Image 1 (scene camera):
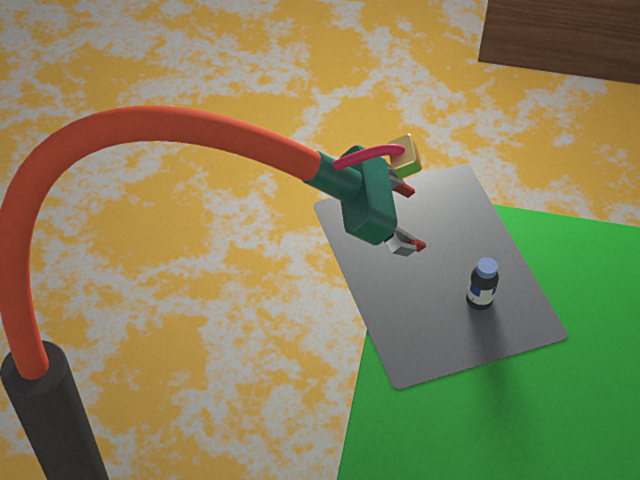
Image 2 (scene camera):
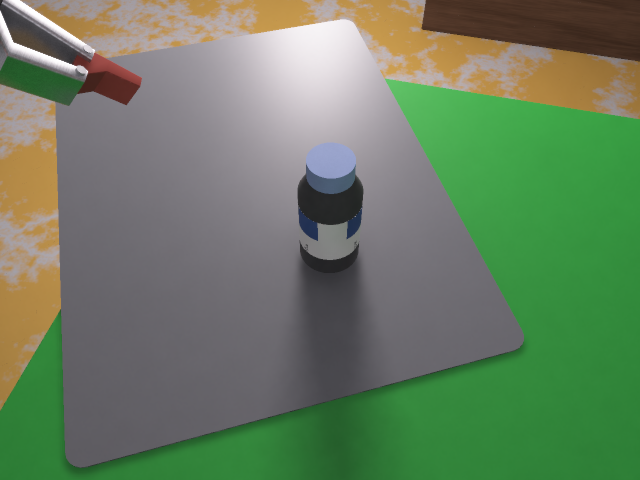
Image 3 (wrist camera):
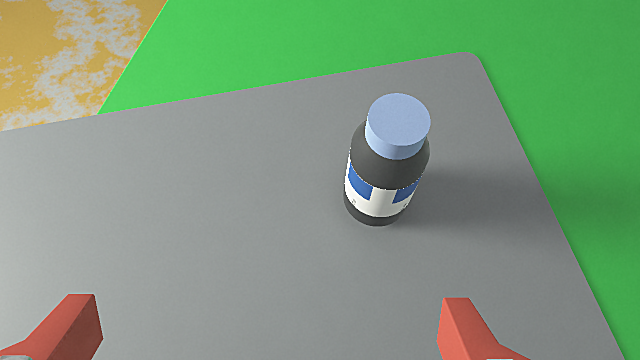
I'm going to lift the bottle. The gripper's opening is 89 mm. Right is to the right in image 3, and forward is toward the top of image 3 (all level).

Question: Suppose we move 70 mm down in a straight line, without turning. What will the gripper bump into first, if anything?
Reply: Nothing
